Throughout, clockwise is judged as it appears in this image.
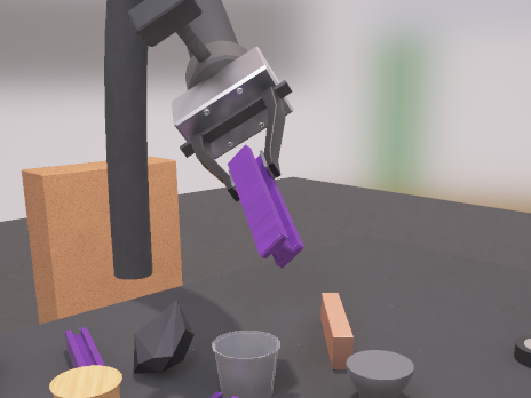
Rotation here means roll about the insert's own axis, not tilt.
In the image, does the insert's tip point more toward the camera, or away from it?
toward

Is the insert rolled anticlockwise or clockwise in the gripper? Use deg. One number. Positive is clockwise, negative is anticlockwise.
-17
